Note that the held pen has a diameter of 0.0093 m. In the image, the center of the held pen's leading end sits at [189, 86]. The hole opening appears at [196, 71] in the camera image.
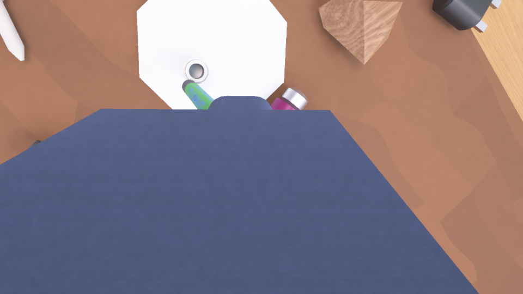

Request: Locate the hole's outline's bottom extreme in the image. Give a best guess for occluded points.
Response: [196, 79]
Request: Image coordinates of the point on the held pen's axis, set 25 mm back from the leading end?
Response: [196, 94]
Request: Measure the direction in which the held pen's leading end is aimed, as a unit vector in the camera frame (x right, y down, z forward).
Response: [-0.35, -0.33, 0.88]
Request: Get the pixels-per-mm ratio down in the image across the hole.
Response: 1.6
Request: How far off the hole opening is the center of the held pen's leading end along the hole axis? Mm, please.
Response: Hard to tell from nearly end-on: roughly 0 to 12 mm. A side view would settle it.
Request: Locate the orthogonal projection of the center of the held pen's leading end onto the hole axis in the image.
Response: [197, 71]
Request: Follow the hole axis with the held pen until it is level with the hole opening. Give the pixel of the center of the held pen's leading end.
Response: [189, 85]
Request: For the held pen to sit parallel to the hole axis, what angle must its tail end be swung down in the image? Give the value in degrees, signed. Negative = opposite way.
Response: -7.3
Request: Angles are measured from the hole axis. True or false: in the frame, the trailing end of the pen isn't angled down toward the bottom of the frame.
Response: False
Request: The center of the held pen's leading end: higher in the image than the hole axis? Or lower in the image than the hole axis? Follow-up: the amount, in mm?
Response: 9.4 mm lower
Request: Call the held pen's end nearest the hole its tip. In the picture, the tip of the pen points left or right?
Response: left
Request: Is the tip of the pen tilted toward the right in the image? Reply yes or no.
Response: no
